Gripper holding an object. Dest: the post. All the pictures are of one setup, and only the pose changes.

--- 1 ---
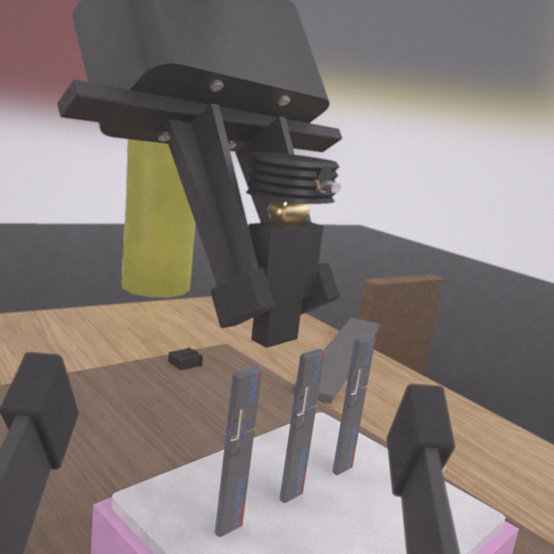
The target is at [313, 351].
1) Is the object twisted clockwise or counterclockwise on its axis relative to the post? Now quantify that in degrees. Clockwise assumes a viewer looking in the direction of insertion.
0.0°

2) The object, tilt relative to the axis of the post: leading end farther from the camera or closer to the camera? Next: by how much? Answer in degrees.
Farther, 1.3°

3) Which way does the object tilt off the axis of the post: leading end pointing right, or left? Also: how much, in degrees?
Right, 1.1°

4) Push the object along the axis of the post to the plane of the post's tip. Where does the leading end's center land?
[274, 342]

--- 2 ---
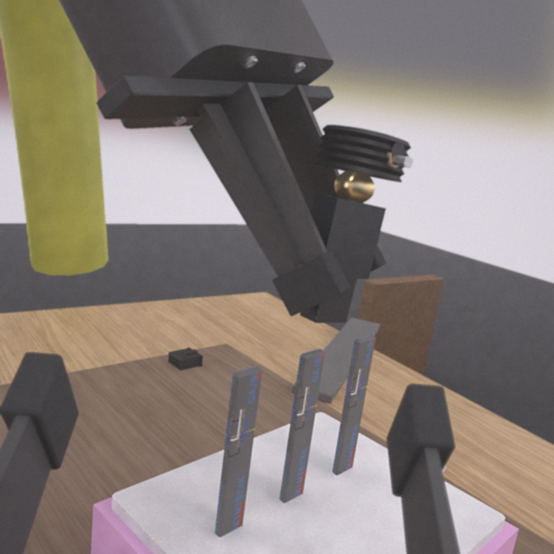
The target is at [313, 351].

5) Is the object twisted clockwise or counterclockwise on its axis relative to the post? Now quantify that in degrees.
Clockwise, 4.0°

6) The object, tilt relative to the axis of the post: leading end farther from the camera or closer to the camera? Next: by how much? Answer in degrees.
Closer, 5.4°

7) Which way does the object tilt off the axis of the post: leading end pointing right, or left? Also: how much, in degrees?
Left, 4.6°

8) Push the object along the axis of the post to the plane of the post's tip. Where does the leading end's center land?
[318, 350]
